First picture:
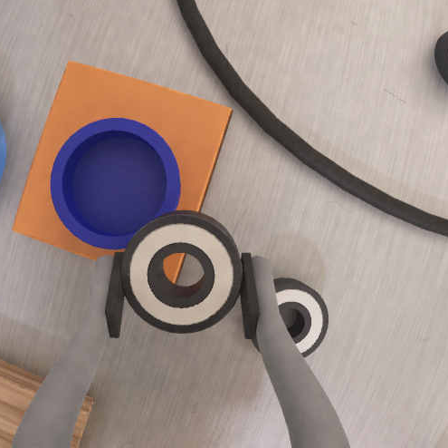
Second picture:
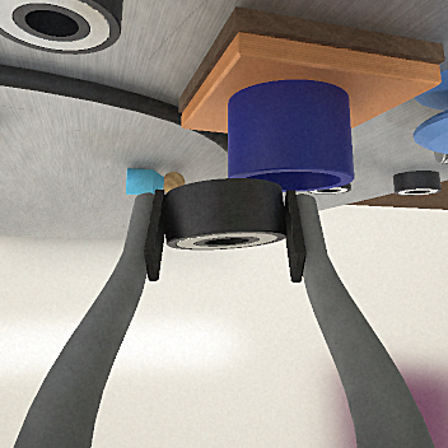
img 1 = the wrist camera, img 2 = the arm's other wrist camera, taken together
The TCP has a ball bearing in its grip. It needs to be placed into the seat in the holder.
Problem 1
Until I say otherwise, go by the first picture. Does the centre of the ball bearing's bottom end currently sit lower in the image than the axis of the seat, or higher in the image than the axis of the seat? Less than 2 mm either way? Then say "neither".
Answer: Lower
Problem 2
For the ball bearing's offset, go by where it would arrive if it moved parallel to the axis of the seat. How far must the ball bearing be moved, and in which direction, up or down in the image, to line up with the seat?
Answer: 21.4 mm up
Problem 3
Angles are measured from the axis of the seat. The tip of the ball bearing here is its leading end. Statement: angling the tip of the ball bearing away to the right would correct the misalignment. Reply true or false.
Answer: false
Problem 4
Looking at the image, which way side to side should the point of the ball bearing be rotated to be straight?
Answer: Left
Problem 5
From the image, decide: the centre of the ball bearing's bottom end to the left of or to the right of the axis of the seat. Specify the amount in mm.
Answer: Right, 19.2 mm
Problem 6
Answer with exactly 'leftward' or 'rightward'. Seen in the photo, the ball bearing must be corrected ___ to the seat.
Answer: leftward
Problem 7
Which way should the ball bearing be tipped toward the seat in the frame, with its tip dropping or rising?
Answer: dropping
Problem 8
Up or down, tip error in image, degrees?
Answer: Up 5°
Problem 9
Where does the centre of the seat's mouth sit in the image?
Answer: (113, 183)
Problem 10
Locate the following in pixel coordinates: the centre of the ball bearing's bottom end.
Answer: (184, 265)
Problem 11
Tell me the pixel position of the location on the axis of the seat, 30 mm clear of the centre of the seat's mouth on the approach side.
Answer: (90, 174)
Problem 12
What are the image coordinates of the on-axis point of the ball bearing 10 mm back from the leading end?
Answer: (181, 274)
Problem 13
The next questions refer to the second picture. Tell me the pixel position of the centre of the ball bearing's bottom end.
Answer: (223, 194)
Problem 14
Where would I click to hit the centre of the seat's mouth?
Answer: (289, 182)
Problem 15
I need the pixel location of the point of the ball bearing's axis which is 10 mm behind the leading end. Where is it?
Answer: (226, 235)
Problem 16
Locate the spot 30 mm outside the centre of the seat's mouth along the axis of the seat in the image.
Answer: (293, 289)
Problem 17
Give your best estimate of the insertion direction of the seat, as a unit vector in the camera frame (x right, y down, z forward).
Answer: [0.01, -0.97, 0.25]
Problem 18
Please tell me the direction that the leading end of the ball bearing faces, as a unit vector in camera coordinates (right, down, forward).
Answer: [-0.06, -0.94, 0.33]
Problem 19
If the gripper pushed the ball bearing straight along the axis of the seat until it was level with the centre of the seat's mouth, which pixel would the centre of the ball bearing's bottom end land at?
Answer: (223, 165)
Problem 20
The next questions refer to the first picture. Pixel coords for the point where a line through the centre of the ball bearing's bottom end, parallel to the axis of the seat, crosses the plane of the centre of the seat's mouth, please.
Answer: (184, 262)
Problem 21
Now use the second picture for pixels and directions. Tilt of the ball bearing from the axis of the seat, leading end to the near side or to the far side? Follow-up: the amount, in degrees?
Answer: Far side, 4 degrees
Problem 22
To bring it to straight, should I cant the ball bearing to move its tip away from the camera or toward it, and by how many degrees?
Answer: Tip toward the camera, 4°
